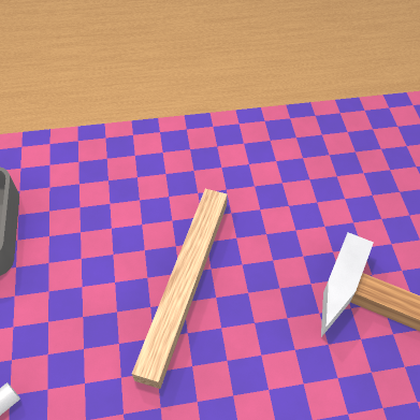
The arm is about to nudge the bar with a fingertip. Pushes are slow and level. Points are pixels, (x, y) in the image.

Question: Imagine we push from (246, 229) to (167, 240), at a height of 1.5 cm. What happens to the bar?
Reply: It slides, and turns counterclockwise by about 25° (seen from above).
